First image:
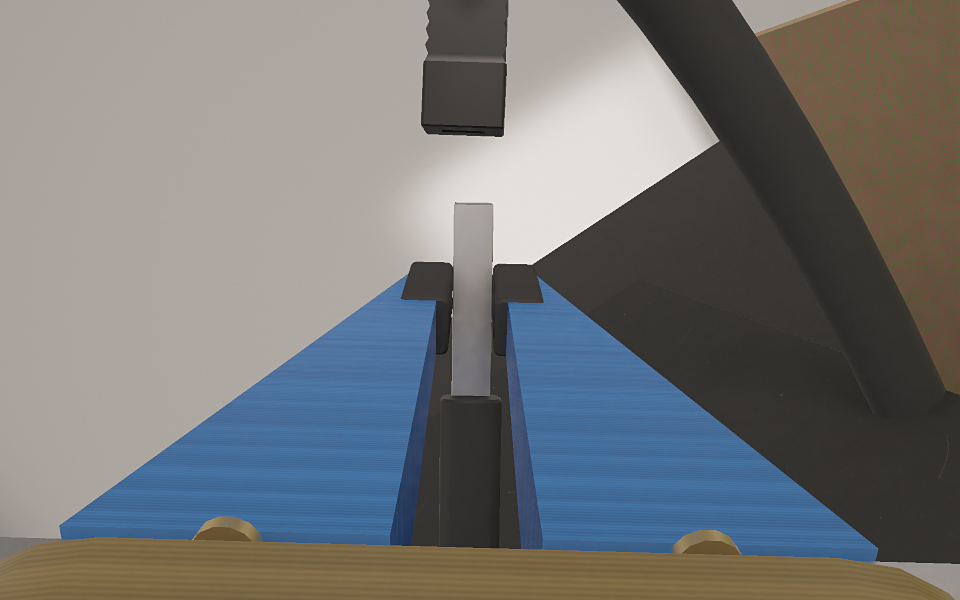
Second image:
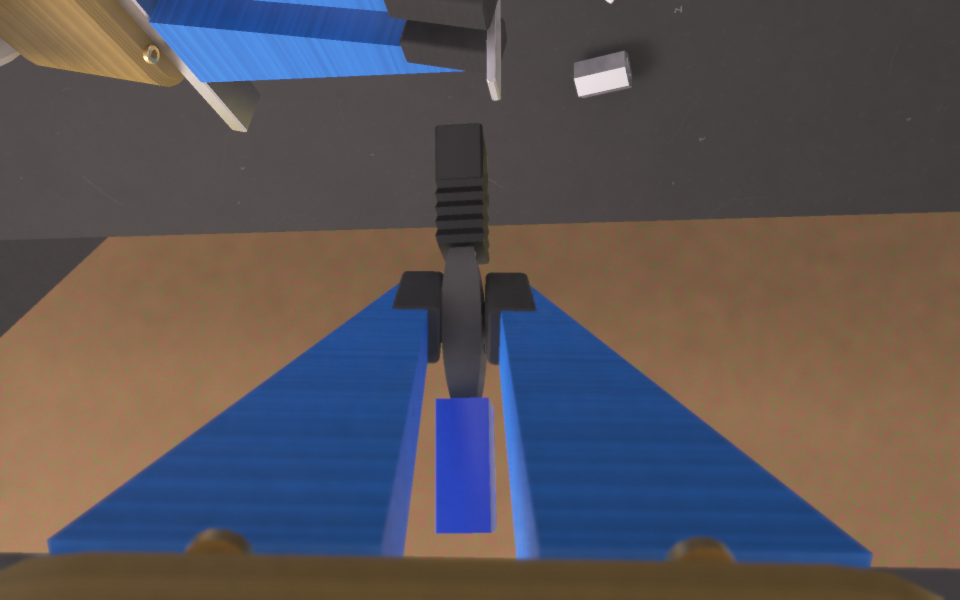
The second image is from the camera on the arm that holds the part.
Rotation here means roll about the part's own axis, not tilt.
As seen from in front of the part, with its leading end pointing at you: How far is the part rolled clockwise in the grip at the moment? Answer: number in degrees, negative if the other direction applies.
6
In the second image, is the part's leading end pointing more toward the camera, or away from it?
Away
